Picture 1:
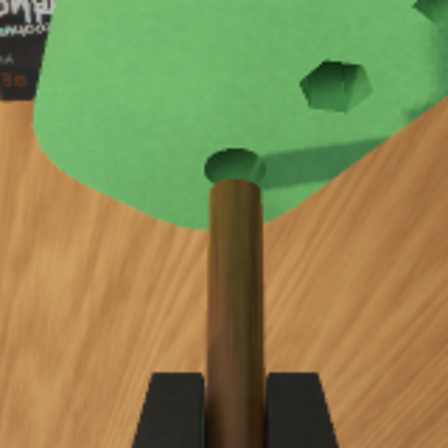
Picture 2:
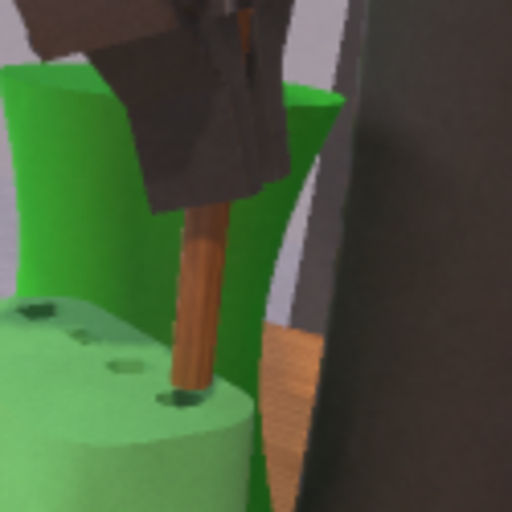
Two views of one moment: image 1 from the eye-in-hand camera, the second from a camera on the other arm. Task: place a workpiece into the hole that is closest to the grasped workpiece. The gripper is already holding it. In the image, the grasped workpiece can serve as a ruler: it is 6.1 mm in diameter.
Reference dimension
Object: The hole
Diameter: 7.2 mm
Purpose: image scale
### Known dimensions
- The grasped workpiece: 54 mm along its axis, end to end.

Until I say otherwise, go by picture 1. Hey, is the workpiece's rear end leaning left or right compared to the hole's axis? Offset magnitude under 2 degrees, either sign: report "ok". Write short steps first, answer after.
Tip at (235, 195)
20 mm back along its center line: (235, 349)
If it were straight, that would be at (235, 345)
The difference has a component of 0.2 px left
At about 9.75 px/mm, that's 0.2 / 9.75 = 0.0 mm
Its rear end leans asin(0.0 / 20) = 0° that way
So: ok

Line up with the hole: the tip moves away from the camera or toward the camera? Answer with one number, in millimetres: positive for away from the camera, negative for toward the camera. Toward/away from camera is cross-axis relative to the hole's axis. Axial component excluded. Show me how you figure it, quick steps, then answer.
Picture 1: tip at (235, 195), hole at (235, 169)
Picture 2: tip at (190, 382), hole at (180, 399)
Let g be the gap along the axis, d the offset away from picture 1's camera, and s the offset to the right in picture 1
s ≈ 0.0 mm
In picture 1 it looks 3.0 mm out along the axis: 0.74 g + 0.67 d = 3.0
In picture 2 it looks 2.4 mm out along the axis: 0.94 g - 0.12 d + 0.32 s = 2.4
Solving: g = 2.7 mm, d = 1.5 mm
So: -1.5

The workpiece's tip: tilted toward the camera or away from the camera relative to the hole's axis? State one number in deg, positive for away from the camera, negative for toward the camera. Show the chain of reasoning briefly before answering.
If it were straight, the workpiece would be seen about 50° from end-on
It's seen about 52° from end-on
Its rear end leans 52 - 50 = 2° away from the camera, so its tip points toward the camera
So: -2
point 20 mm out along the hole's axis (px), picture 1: (235, 315)
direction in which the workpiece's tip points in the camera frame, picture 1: [0.00, -0.87, 0.49]
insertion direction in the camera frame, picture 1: [0.00, -0.85, 0.53]
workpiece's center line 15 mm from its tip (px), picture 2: (200, 281)
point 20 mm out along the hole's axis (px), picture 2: (187, 263)
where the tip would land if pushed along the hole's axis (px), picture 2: (189, 400)
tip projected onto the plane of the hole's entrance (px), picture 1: (235, 177)
